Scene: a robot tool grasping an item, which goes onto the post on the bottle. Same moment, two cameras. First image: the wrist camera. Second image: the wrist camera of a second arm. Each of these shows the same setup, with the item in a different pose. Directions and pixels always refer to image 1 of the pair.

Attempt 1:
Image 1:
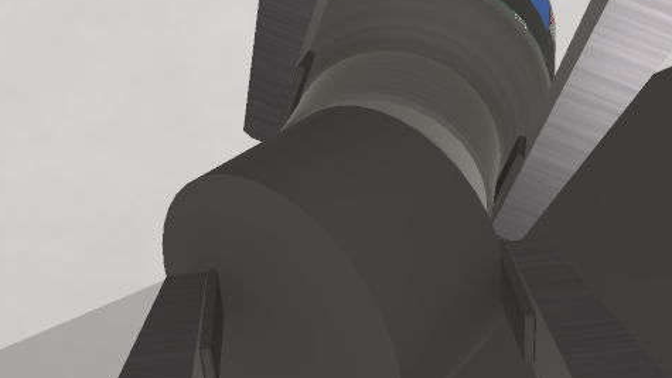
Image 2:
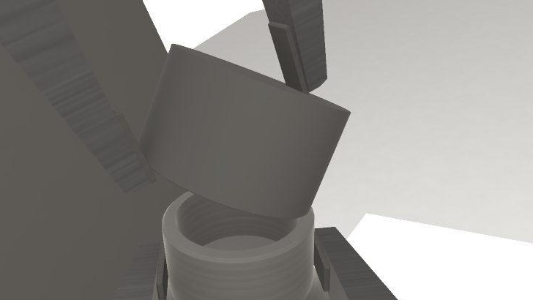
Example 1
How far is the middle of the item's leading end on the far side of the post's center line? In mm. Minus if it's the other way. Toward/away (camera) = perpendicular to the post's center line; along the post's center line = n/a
-2.4

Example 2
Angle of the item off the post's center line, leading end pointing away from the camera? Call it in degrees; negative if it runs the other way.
-9.0
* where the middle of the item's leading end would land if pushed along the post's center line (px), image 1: (395, 195)
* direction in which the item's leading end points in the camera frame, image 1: [0.63, -0.34, 0.70]

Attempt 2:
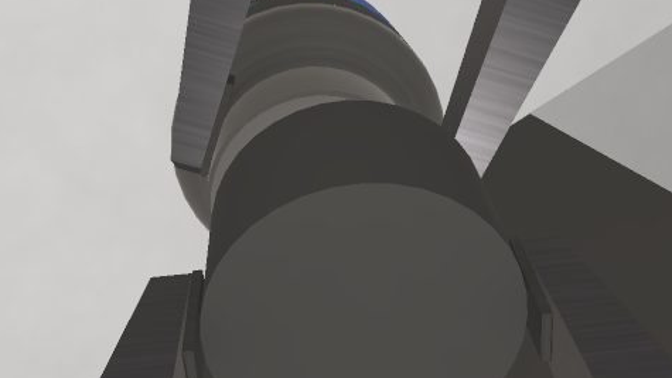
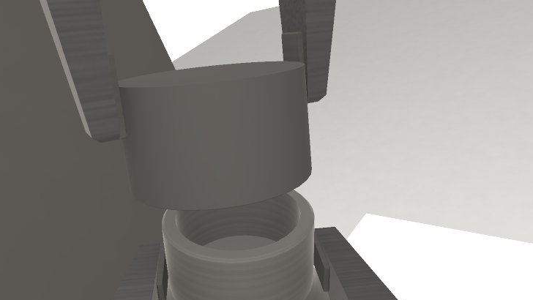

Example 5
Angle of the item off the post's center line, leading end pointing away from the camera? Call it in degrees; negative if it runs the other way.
-9.7
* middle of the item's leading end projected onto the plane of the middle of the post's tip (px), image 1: (343, 198)
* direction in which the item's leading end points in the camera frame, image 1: [-0.08, -0.39, 0.92]

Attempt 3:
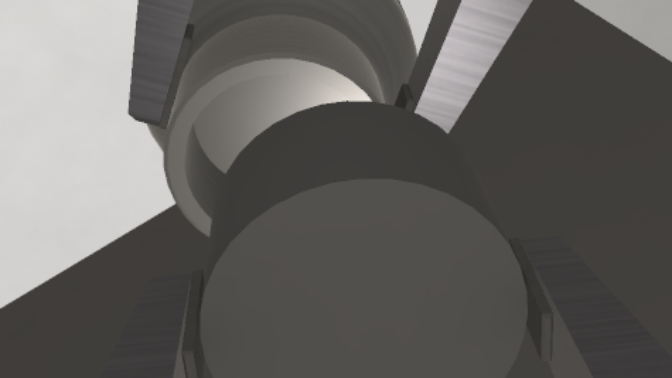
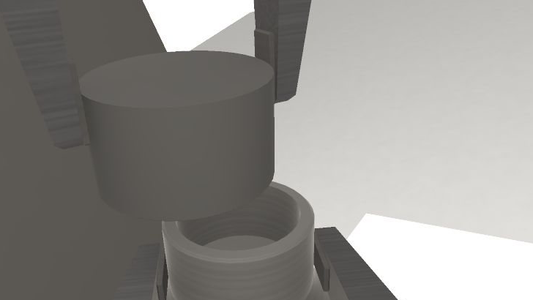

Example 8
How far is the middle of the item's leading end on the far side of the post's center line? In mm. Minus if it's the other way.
6.5

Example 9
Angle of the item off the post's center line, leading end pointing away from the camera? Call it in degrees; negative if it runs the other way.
1.6
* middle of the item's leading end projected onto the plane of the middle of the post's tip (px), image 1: (344, 189)
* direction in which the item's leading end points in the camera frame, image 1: [-0.07, -0.37, 0.93]
